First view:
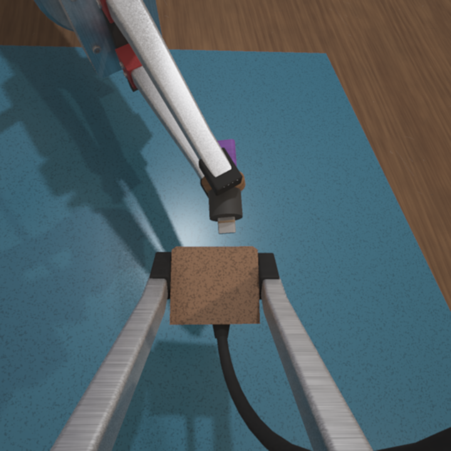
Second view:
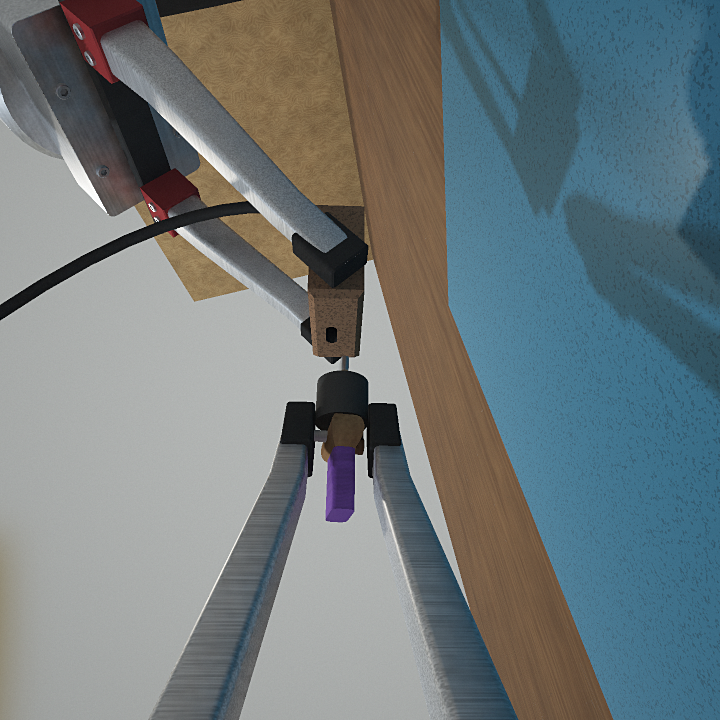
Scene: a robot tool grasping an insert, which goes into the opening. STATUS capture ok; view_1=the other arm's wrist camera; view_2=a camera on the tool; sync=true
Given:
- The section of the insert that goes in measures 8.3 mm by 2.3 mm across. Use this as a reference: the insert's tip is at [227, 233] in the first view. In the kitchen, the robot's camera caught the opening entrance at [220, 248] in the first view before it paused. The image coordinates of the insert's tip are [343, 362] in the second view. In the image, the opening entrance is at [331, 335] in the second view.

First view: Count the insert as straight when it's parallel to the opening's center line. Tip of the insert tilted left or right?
Right
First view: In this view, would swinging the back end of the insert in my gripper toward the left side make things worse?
Yes
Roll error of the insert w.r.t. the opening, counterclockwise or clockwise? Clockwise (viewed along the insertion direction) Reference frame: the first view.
Clockwise
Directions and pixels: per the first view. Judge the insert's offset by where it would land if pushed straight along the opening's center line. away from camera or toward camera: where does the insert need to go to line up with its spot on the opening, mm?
toward camera, 3.9 mm
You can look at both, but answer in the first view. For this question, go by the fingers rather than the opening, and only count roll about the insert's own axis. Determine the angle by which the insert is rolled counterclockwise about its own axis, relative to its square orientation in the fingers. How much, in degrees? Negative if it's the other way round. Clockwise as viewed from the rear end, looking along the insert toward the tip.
-10
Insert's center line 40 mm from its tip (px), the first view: [222, 154]
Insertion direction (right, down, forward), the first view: [0.01, 0.97, -0.23]
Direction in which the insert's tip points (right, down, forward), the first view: [0.06, 0.97, -0.23]
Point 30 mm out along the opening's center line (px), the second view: [328, 427]
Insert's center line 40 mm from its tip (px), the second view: [340, 492]
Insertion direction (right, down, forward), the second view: [0.01, -0.88, 0.47]
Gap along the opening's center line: 7.7 mm
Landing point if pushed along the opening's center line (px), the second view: [343, 340]
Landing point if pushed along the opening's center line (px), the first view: [227, 249]
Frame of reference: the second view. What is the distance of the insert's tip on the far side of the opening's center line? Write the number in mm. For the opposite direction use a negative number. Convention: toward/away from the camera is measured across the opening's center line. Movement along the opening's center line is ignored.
3.0
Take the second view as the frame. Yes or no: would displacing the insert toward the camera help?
Yes
